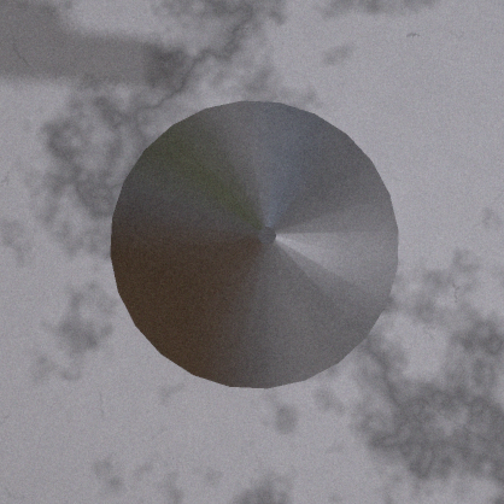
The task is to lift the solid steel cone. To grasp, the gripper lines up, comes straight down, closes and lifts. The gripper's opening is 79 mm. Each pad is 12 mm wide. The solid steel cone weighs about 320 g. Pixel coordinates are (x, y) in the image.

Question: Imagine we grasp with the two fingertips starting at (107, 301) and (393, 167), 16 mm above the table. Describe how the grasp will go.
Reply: It slips out of the fingers as they lift.
